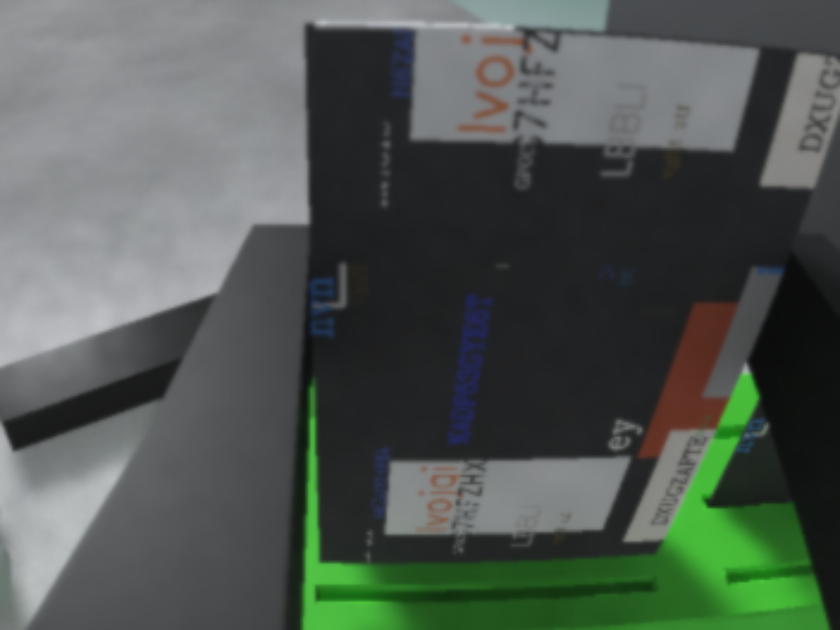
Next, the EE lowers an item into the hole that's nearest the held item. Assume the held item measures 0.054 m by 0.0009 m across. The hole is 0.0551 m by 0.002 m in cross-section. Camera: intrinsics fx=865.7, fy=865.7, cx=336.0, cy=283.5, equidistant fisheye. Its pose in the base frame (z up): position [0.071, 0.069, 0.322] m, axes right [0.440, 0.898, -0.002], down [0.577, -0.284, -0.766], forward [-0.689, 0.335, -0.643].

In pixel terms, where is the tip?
(492, 560)
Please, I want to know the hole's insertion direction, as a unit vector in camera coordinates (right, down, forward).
[0.00, 0.77, 0.64]
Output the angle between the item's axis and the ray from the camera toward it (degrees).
32.8 degrees
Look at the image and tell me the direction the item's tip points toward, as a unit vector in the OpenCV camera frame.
[0.00, 0.77, 0.64]
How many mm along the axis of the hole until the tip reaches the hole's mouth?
6 mm
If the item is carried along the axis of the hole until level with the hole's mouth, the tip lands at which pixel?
(487, 580)
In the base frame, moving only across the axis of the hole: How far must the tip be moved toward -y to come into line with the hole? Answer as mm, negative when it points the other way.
1
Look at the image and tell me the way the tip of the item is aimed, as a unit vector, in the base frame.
[0.00, 0.00, -1.00]
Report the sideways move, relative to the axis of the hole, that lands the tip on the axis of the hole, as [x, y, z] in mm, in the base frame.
[2.3, -0.6, 0.0]
